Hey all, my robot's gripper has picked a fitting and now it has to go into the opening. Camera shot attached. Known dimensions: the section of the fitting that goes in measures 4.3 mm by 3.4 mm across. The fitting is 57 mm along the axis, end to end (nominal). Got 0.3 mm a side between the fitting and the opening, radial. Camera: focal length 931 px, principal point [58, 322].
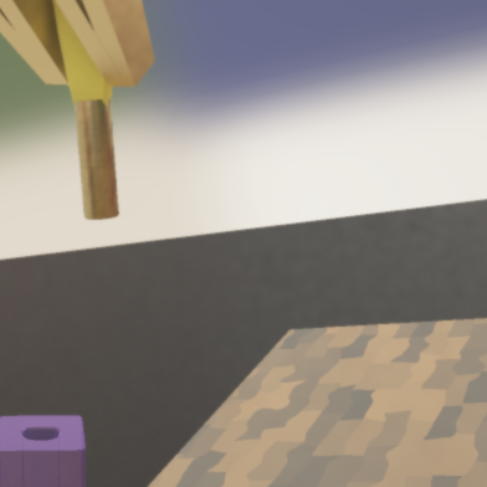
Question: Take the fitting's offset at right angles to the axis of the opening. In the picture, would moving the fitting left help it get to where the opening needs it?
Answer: Yes
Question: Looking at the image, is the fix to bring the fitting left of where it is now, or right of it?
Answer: The fix is to bring it left.
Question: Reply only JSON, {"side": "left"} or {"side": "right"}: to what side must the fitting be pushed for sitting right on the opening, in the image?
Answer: {"side": "left"}
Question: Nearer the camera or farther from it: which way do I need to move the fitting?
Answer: Nearer the camera.
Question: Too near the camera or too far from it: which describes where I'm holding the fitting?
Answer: Too far from it.
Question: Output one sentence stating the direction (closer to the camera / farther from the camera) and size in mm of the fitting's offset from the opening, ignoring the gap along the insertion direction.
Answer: The fitting is 1.3 mm farther from the camera.
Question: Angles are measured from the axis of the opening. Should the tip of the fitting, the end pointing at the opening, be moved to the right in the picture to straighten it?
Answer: No
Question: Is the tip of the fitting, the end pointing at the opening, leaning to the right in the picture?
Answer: Yes
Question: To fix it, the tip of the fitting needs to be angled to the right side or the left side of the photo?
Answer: It needs to be angled to the left side.
